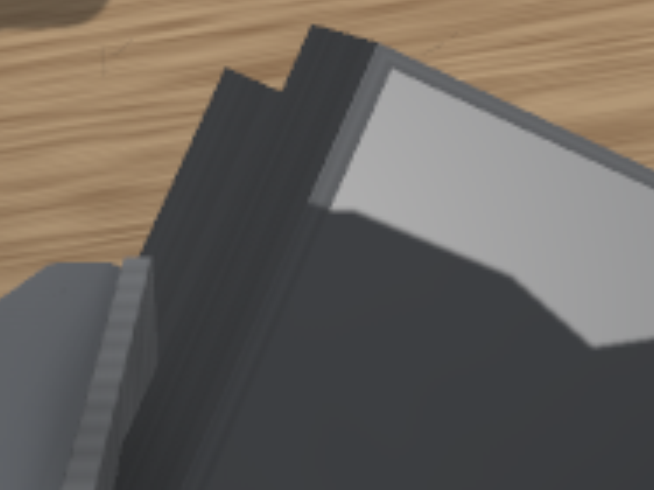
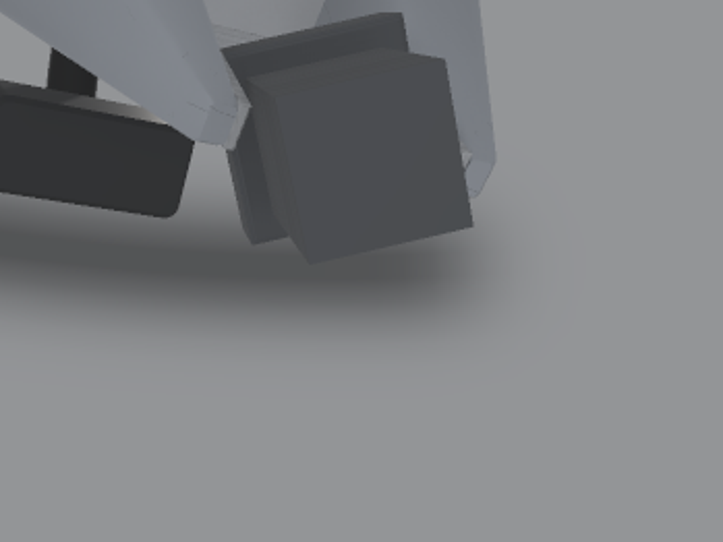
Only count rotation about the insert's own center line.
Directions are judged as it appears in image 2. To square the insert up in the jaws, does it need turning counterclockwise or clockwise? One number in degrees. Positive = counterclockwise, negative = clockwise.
-26
